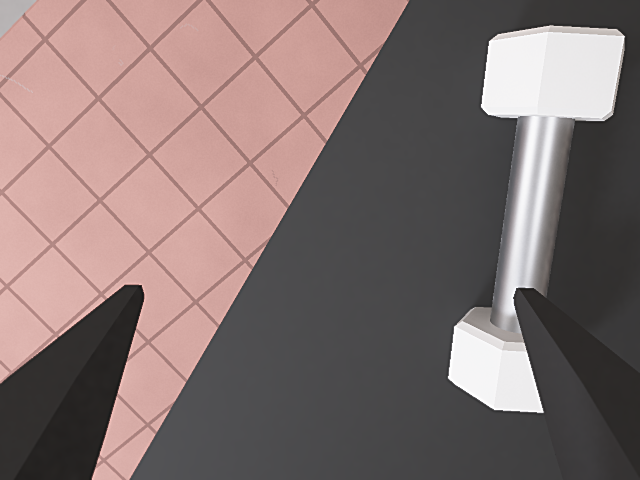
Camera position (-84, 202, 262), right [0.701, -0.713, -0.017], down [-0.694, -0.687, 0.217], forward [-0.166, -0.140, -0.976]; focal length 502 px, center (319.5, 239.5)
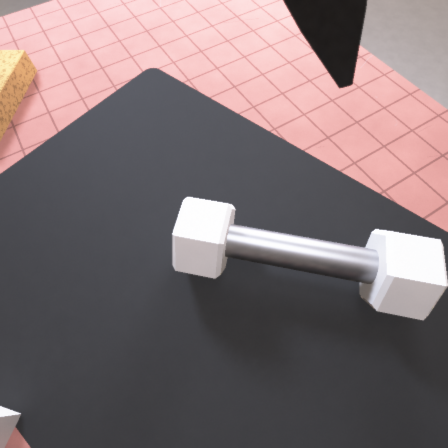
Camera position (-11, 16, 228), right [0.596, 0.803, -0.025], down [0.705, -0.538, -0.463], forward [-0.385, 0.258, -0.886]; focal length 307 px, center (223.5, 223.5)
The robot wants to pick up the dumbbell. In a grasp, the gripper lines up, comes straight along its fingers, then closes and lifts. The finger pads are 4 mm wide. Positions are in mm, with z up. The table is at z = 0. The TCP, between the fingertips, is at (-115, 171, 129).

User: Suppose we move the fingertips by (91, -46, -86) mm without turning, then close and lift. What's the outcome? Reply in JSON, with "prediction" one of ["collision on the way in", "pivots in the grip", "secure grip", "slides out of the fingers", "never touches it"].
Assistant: {"prediction": "never touches it"}

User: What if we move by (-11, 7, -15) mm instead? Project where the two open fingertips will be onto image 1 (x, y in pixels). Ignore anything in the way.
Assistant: (119, 283) and (453, 285)

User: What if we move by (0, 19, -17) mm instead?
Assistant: (116, 231) and (454, 233)

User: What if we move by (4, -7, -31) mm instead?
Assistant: (199, 268) and (503, 270)
